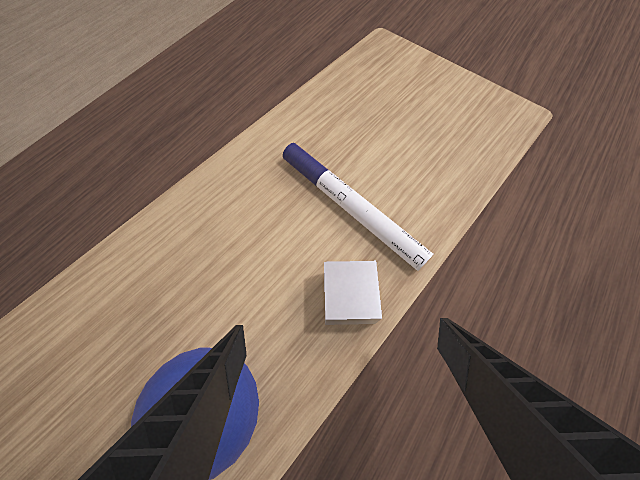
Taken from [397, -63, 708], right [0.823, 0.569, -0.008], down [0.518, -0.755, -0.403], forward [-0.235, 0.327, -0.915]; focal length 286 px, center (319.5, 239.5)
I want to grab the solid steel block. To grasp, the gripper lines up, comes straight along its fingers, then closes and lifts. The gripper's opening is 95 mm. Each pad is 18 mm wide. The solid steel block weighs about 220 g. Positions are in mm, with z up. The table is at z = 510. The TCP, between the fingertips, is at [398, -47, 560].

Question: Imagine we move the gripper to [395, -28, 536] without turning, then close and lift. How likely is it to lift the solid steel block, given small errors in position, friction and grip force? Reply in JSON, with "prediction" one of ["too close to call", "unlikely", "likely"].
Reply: {"prediction": "too close to call"}
